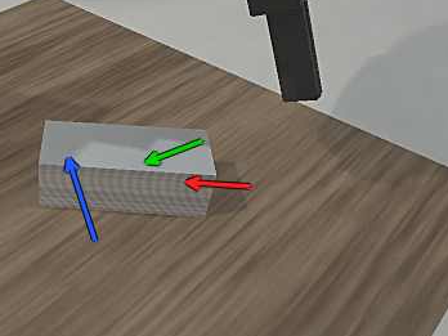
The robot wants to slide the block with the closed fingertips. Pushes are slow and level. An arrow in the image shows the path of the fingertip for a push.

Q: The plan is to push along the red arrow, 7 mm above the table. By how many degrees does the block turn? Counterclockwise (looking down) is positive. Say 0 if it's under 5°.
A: 0
